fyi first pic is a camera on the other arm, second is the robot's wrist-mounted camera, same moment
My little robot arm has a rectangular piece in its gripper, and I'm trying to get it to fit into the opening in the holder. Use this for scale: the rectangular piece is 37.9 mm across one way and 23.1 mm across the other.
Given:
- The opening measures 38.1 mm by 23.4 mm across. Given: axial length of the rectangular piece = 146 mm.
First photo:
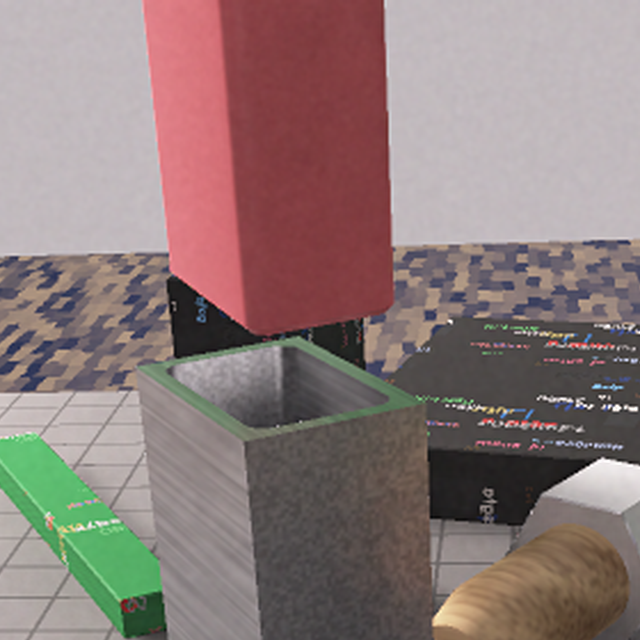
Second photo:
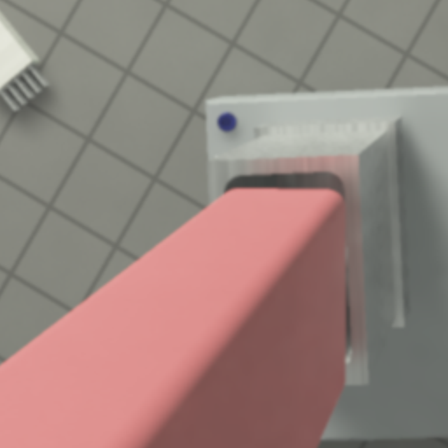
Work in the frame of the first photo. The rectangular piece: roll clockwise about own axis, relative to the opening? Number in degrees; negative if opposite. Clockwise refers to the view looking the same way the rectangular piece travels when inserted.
+3
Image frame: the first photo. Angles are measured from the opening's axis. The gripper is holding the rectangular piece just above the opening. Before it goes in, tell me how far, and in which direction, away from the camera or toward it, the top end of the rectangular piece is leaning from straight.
3 degrees, toward the camera
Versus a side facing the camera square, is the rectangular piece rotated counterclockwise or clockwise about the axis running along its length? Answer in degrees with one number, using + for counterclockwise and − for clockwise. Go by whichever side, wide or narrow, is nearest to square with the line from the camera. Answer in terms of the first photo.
+21
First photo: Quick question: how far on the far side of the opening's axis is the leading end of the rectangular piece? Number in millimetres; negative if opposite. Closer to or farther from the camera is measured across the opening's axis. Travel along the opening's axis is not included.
-0.5
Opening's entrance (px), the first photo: (273, 384)
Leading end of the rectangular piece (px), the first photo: (278, 293)
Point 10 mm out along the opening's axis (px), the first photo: (268, 320)
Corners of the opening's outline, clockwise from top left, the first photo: (159, 368), (290, 343), (398, 401), (254, 431)
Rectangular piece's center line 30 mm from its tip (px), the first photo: (263, 83)
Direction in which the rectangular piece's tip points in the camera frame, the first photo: [0.04, 0.86, 0.51]
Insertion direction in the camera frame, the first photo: [0.05, 0.88, 0.47]
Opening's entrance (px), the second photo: (287, 272)
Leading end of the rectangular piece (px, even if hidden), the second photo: (284, 291)
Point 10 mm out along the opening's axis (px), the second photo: (279, 281)
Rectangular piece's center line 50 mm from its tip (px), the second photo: (227, 367)
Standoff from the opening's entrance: 14.1 mm
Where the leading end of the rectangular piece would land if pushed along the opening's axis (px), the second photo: (295, 278)
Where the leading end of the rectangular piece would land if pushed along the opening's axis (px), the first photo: (285, 384)
